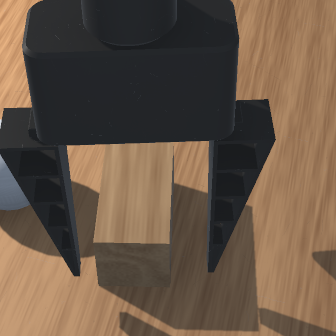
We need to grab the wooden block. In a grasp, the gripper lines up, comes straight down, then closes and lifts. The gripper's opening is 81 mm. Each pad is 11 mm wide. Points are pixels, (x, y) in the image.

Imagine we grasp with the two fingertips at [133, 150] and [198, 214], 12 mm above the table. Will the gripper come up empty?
Yes
